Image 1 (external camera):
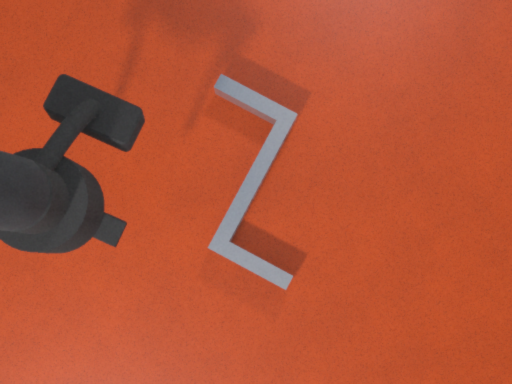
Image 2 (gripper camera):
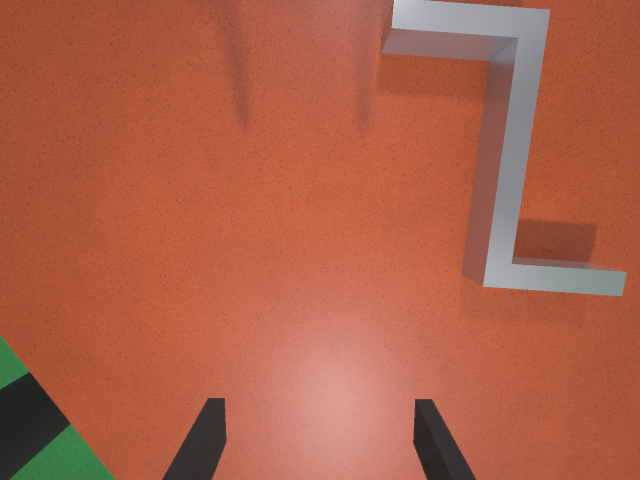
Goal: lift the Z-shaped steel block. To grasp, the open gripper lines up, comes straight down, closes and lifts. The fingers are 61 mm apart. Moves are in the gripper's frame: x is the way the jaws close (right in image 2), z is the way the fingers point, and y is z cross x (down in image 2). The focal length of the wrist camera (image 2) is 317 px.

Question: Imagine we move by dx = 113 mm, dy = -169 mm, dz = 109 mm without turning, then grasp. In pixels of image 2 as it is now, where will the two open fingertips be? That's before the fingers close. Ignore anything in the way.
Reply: (460, 33) and (562, 34)

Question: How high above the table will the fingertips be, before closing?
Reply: 19 mm

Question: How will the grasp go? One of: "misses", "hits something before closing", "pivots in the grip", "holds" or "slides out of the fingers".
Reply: hits something before closing

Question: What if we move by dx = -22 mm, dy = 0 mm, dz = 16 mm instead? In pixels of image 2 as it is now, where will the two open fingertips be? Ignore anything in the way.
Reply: (182, 387) and (343, 388)
